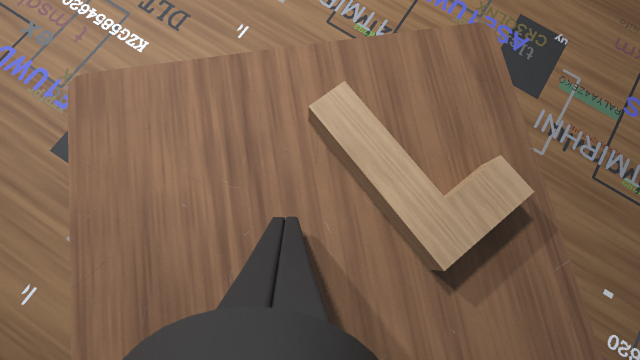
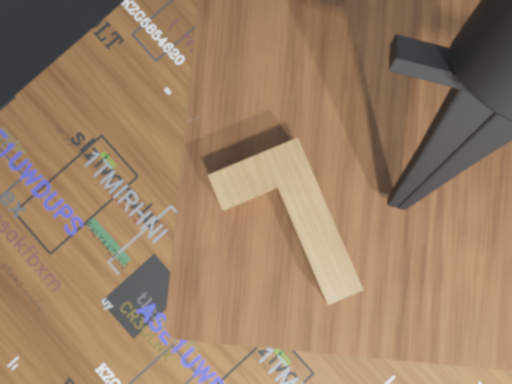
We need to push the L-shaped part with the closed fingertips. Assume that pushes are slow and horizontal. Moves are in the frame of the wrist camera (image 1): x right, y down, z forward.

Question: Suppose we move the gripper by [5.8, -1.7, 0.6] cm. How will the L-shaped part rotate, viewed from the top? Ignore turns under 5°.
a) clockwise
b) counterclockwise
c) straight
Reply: c
